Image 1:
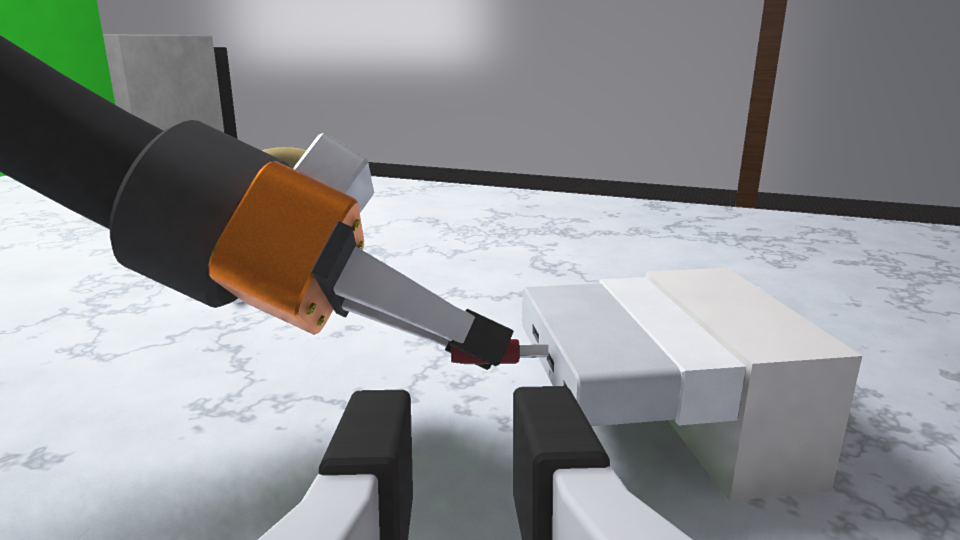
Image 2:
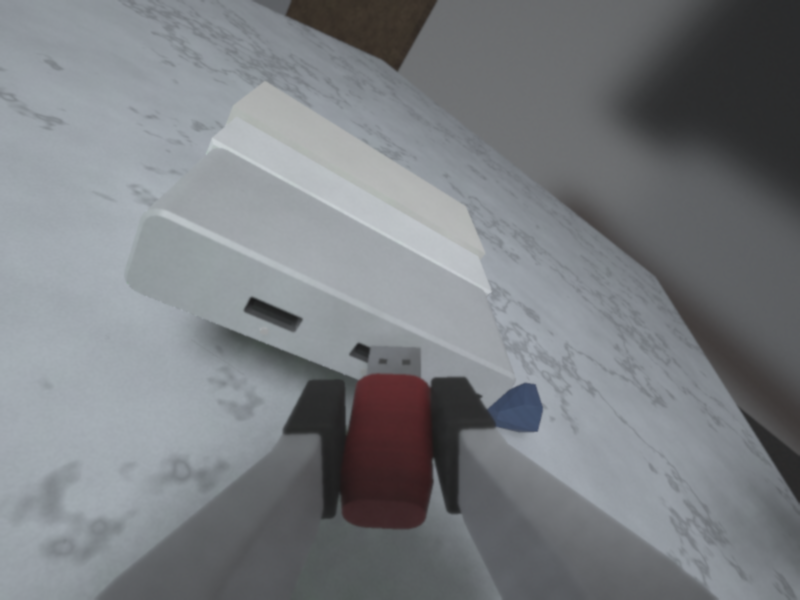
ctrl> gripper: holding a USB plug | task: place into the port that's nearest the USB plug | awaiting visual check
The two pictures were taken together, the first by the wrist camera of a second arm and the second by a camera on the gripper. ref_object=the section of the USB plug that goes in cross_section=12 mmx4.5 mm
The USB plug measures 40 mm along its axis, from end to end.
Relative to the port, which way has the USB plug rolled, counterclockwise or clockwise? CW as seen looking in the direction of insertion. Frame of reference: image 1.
Counterclockwise

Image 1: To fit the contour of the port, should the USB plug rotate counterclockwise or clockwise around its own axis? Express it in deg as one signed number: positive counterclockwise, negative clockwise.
-31.7

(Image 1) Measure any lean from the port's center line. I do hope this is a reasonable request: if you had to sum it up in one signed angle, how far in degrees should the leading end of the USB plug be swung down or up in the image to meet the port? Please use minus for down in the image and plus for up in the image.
+3.1°

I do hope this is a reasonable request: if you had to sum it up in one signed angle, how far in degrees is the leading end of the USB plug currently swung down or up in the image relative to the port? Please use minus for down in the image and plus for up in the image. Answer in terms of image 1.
-3.1°

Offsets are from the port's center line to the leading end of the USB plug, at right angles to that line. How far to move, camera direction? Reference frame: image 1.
4.8 mm away from the camera.

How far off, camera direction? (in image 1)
4.8 mm too close to the camera.

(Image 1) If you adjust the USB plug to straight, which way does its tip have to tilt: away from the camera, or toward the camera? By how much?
Away from the camera, 5.1 degrees

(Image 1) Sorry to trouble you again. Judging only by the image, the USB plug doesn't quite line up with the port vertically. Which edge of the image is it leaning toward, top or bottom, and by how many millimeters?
Top, 4.1 mm

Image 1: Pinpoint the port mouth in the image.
[550, 360]

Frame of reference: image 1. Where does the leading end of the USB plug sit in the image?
[546, 351]

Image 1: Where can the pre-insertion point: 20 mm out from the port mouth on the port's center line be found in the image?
[503, 364]

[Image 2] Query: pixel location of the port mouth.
[375, 357]

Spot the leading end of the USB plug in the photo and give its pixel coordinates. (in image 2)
[395, 353]

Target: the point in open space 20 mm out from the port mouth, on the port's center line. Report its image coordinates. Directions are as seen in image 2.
[374, 424]

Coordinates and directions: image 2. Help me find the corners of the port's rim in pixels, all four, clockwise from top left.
[358, 341], [401, 360], [391, 373], [347, 355]

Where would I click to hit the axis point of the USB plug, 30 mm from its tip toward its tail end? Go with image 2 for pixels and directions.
[387, 461]

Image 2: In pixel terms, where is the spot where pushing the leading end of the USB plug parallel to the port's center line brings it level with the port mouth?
[395, 346]

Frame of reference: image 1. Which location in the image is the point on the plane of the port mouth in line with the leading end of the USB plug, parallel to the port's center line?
[552, 350]

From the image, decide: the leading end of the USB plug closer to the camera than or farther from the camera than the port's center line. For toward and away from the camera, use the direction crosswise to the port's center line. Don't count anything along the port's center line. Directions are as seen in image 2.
Closer

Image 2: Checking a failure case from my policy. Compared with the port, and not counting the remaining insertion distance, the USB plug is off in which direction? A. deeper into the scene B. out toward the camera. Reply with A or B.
B
